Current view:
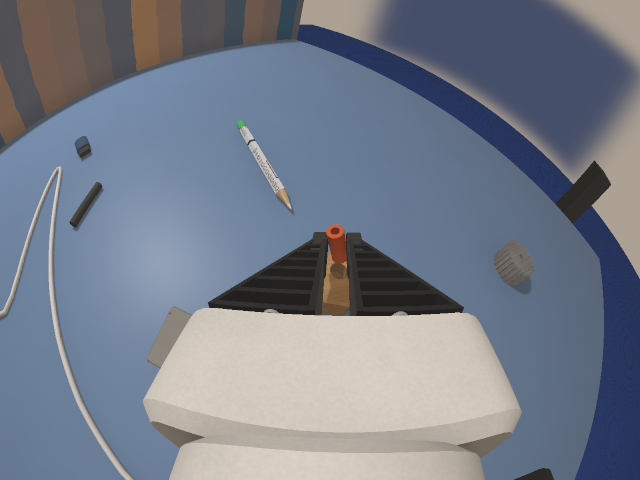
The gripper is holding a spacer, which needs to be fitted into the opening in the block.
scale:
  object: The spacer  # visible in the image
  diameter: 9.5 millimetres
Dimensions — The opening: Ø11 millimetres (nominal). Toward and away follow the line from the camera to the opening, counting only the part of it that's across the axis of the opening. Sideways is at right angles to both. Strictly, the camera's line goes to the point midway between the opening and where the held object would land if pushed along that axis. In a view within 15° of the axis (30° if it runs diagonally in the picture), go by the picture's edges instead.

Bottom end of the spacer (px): [339, 257]
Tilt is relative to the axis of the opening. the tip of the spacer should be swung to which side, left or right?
left
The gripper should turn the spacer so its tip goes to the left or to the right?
So the tip goes to the left.
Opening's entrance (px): [339, 270]
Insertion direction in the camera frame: [-0.18, 0.55, 0.81]
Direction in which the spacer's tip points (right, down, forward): [0.16, 0.61, 0.77]
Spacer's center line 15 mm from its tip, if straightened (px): [346, 243]
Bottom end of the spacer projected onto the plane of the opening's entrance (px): [335, 266]
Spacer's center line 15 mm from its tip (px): [337, 241]
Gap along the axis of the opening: 11.4 mm
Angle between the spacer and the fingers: 65.0°
